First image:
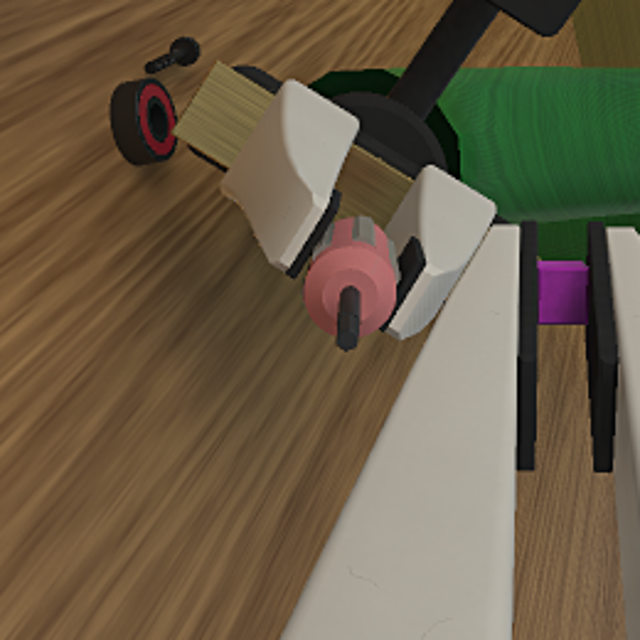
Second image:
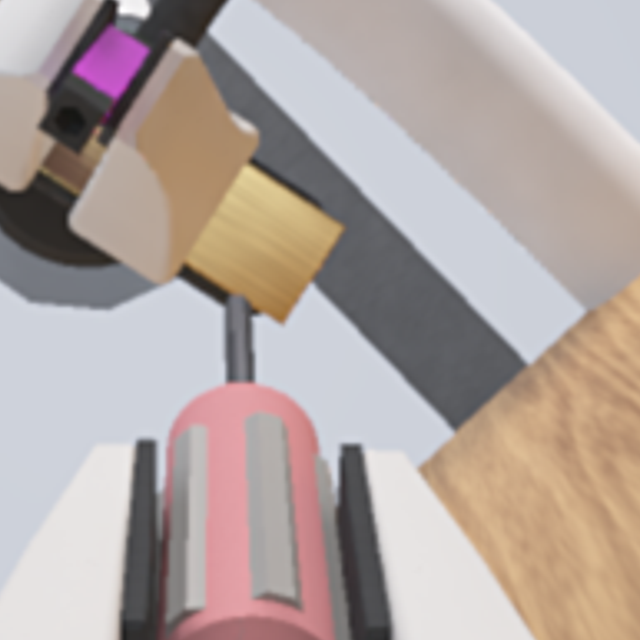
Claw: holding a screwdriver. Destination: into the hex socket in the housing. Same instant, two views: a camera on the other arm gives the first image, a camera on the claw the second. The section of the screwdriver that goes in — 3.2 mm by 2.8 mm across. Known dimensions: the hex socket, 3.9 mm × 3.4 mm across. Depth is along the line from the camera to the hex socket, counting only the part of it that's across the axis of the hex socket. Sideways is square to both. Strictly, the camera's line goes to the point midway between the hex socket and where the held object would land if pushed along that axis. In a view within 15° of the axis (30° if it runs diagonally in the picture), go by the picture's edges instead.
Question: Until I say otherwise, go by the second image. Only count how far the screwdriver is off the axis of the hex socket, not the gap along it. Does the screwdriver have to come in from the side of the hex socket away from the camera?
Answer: Yes
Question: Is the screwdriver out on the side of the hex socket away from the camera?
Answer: Yes
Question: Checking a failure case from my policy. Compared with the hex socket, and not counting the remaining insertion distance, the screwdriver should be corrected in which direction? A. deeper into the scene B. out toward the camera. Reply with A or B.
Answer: B
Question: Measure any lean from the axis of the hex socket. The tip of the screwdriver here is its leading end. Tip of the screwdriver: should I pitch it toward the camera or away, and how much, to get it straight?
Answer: Toward, 6°
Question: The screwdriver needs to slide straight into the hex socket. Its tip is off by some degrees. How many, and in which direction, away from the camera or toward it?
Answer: 6 degrees, away from the camera.
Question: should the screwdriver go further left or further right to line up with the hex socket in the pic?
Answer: further left
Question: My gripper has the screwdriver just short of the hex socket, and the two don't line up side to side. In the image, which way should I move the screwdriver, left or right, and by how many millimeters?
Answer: Left, 26.5 mm
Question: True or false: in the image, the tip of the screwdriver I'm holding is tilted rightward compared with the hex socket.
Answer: False
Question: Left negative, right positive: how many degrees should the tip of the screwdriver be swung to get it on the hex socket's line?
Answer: 8°
